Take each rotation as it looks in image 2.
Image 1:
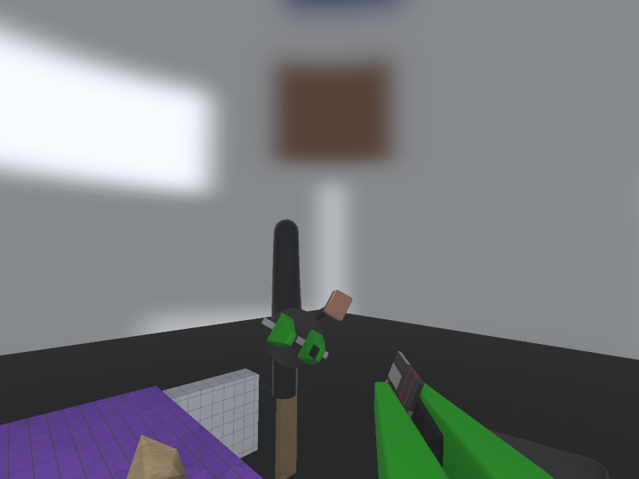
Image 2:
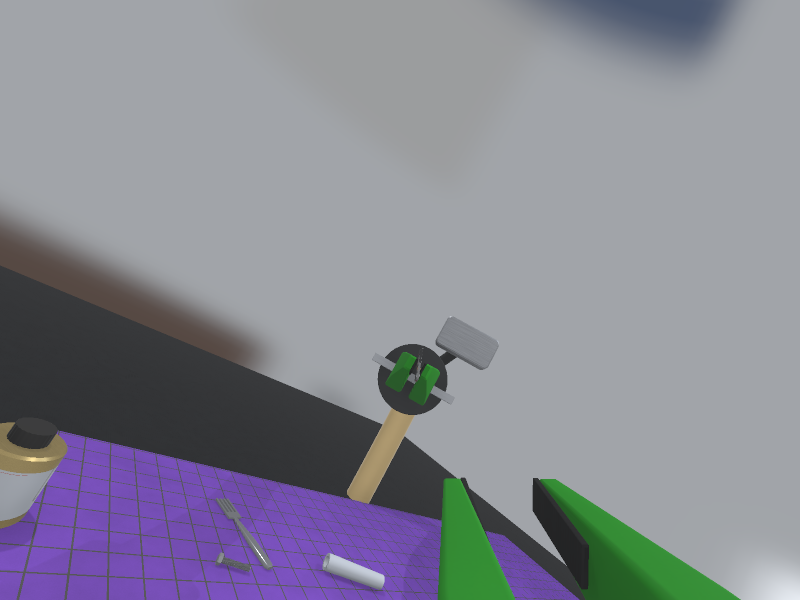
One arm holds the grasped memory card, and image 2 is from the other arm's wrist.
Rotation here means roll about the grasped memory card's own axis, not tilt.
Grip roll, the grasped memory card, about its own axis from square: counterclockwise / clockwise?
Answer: counterclockwise
